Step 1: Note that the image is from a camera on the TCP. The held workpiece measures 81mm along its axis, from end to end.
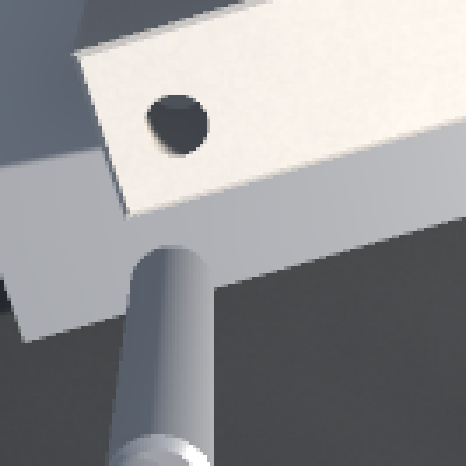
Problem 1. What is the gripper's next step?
It's lined up and straight, so guide it straight in.

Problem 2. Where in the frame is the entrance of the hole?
(176, 125)

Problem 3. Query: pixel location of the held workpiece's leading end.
(172, 283)

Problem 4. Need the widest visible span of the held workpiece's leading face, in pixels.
66

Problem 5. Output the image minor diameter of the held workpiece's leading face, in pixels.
63

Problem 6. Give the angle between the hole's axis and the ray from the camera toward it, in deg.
15

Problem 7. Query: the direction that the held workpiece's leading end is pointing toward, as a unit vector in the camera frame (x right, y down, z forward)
[0.02, -0.22, 0.97]

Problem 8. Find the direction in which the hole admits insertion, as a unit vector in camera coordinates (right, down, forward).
[0.01, -0.23, 0.97]

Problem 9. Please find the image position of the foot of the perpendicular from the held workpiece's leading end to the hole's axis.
(171, 283)

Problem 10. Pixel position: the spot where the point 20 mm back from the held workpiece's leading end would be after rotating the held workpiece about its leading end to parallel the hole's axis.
(168, 382)

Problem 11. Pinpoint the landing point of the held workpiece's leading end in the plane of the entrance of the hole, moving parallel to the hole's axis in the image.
(177, 125)

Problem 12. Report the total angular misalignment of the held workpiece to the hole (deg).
1
